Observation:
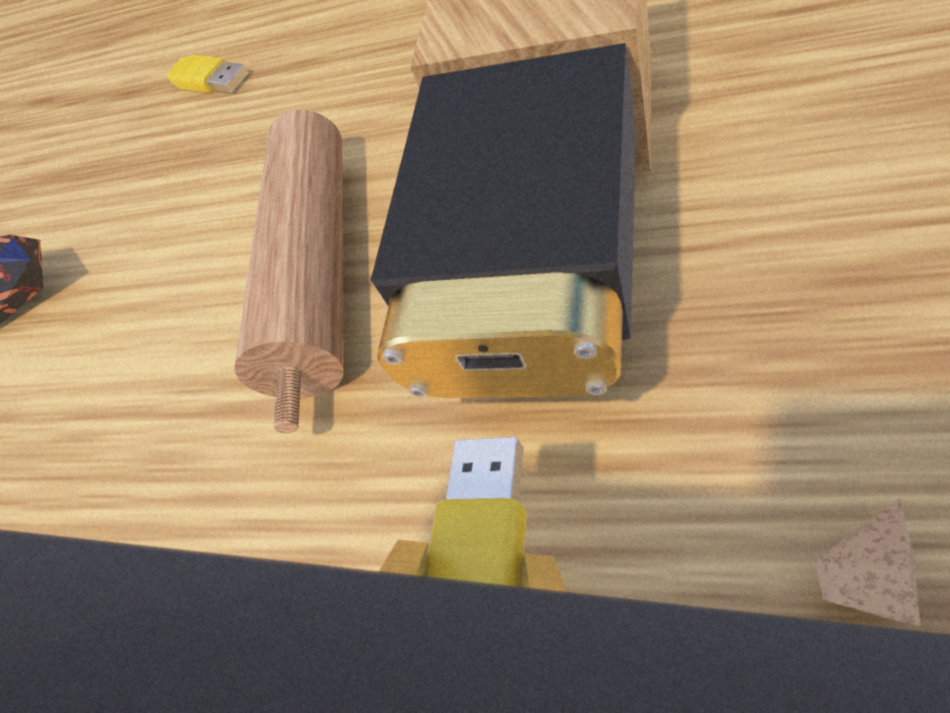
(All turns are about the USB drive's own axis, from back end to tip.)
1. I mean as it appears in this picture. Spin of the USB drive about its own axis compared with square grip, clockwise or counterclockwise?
Counterclockwise
